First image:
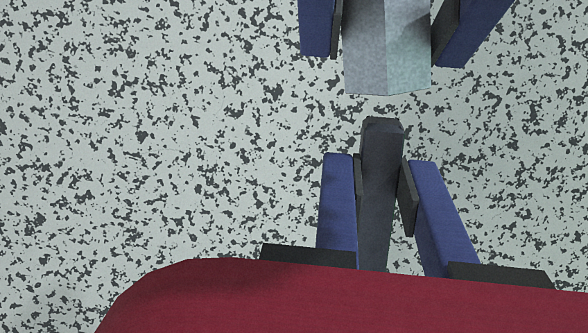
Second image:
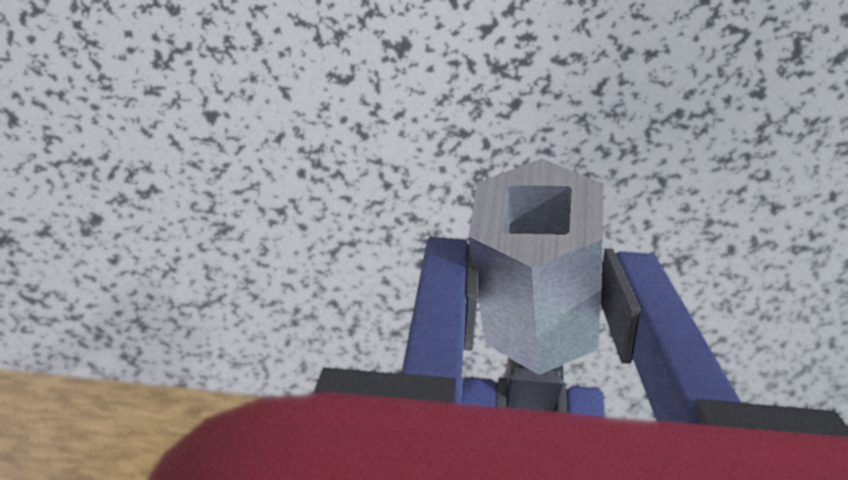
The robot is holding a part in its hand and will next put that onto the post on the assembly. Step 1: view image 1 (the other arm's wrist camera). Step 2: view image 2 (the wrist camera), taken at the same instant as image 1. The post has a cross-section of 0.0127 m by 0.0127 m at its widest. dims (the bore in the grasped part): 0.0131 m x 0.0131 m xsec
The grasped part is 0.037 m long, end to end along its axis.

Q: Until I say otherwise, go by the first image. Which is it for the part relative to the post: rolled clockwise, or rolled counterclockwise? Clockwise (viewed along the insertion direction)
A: clockwise
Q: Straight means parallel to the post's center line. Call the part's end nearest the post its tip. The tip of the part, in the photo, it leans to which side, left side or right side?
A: right
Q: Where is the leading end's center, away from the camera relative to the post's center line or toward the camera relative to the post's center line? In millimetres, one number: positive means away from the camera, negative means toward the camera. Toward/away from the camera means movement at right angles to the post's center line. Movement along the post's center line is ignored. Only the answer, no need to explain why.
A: 2.2
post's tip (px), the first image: (384, 120)
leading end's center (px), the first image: (387, 86)
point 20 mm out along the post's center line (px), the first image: (392, 56)
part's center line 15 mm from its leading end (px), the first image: (385, 37)
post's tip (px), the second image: (538, 353)
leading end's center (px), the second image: (543, 320)
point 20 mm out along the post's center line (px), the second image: (549, 303)
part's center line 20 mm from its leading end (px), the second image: (540, 265)
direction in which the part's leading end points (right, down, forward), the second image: [0.14, 0.66, 0.74]
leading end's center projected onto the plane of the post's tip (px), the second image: (537, 346)
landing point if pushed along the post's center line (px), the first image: (383, 118)
